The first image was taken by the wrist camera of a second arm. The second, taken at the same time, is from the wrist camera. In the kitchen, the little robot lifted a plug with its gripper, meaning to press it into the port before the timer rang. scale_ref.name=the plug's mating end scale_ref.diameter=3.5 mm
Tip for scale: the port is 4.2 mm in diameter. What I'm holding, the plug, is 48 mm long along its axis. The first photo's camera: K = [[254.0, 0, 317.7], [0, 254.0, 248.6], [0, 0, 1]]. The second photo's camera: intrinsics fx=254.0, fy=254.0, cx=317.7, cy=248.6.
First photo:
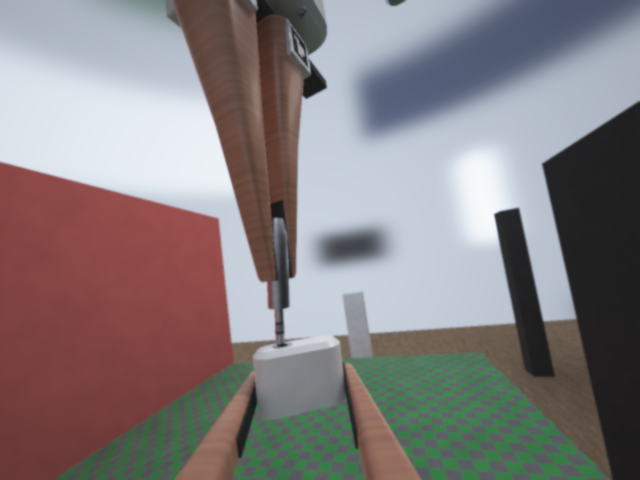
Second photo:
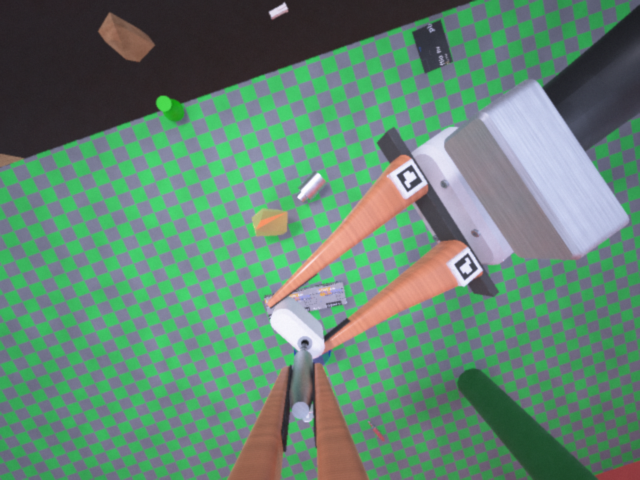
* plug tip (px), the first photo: [280, 344]
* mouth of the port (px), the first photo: [282, 345]
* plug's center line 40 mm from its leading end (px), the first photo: [276, 239]
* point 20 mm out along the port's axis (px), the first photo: [276, 292]
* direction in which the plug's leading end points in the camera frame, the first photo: [0.04, 1.00, -0.03]
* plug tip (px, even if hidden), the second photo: [304, 346]
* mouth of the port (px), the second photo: [304, 343]
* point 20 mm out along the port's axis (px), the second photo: [304, 366]
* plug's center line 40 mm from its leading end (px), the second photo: [301, 394]
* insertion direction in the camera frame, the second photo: [-0.03, -0.13, 0.99]
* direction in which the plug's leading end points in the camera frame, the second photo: [-0.03, -0.04, 1.00]
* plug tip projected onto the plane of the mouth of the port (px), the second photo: [304, 346]
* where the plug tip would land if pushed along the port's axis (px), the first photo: [280, 344]
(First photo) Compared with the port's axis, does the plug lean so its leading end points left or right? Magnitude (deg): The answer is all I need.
left, 4°
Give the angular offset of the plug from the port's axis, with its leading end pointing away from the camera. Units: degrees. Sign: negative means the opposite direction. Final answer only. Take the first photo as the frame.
4
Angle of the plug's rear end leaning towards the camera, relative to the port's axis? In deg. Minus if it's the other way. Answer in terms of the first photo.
4
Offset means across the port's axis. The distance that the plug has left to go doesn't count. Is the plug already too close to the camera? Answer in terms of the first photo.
No
